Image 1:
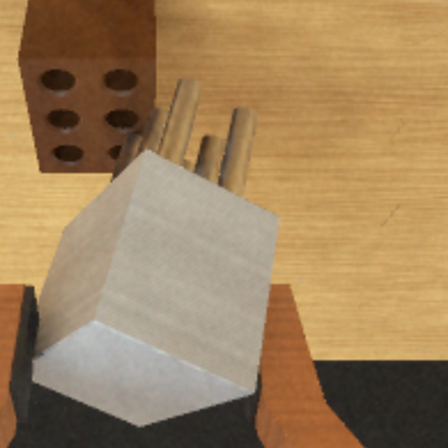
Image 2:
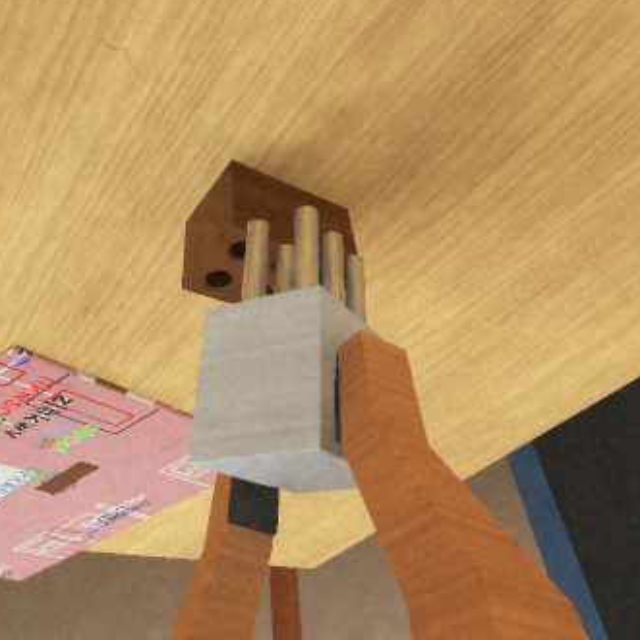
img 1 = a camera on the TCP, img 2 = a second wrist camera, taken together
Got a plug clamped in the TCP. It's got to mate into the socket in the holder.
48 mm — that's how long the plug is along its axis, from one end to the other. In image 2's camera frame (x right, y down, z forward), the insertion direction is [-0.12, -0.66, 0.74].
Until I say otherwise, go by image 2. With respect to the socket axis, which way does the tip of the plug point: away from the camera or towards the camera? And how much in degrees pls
Towards, 12°
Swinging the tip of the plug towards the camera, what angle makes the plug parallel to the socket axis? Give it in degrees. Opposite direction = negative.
-12
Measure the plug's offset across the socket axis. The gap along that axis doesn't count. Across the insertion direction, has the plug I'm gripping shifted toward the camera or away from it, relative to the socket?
It has shifted toward the camera.
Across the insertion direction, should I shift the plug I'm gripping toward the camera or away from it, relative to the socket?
I should shift it away from the camera.
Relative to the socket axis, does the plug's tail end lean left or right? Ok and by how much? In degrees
Left, 7°
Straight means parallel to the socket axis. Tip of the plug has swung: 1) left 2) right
2
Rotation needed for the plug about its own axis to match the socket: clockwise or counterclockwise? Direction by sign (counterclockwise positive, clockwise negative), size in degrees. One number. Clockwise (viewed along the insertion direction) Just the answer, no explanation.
27
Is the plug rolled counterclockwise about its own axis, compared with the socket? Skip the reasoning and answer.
No
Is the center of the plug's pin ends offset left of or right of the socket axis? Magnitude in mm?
Right, 9.5 mm
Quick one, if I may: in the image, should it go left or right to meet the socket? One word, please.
left
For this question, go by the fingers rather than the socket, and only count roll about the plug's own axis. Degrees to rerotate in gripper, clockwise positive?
-26°
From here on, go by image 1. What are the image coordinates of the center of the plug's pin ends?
x=187, y=128
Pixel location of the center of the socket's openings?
x=92, y=121
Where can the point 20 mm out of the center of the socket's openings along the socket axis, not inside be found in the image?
x=86, y=209
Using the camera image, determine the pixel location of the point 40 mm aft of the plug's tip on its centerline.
x=134, y=329
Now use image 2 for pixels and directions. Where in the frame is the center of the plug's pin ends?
x=308, y=243
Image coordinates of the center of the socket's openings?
x=273, y=281
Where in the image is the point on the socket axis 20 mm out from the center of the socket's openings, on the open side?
x=278, y=351
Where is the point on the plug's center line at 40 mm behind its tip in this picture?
x=306, y=428
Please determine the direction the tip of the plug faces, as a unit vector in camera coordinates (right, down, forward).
[0.00, -0.81, 0.58]
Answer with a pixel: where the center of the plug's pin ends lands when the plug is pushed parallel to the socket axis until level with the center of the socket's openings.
x=306, y=231
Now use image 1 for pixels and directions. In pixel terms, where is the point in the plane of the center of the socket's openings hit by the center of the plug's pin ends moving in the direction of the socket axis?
x=186, y=113
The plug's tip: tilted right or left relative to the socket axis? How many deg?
Right, 14°
